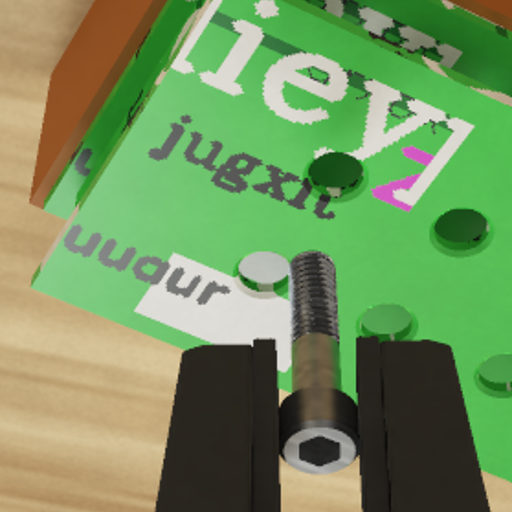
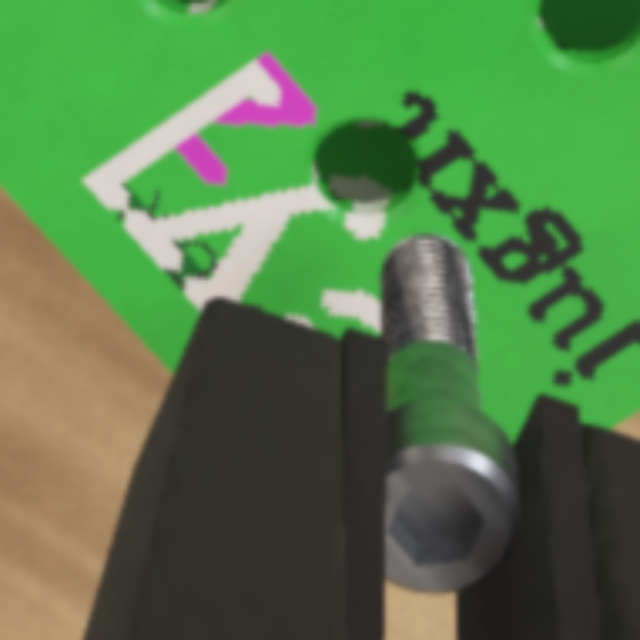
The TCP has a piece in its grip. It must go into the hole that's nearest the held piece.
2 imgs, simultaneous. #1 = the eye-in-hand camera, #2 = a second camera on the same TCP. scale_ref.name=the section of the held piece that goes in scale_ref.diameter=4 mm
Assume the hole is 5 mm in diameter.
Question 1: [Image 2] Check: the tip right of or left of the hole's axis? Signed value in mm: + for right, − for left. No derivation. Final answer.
3
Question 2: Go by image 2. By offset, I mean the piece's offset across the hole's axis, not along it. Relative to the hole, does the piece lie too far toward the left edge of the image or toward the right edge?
It lies too far toward the right edge.
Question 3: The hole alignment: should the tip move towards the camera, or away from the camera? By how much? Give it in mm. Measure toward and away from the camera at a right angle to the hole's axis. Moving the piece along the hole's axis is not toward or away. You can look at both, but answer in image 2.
1 mm away
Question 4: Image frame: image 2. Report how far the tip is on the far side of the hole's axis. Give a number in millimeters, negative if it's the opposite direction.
-1
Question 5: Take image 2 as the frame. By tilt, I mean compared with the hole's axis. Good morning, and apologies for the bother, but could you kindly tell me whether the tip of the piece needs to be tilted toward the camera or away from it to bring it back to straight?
Toward
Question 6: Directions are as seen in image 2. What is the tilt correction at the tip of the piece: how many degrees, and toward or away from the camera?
3° toward the camera
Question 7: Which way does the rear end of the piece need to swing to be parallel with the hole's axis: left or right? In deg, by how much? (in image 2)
1° left
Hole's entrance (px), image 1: (335, 177)
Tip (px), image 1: (312, 266)
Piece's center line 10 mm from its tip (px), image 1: (315, 354)
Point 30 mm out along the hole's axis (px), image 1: (348, 428)
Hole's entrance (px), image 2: (365, 172)
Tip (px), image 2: (425, 272)
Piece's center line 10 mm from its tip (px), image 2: (430, 390)
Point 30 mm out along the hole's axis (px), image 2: (353, 569)
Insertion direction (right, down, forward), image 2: [-0.01, -0.33, 0.94]
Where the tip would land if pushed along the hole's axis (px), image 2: (424, 162)
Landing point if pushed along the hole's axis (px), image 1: (309, 191)
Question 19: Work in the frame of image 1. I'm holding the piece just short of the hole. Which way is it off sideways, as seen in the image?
Left.
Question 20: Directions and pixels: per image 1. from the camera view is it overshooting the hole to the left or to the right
to the left
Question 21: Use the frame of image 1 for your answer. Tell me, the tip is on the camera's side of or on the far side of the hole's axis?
Far side
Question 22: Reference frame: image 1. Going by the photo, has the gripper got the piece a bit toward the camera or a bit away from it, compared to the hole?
A bit away from the camera, 1 mm.
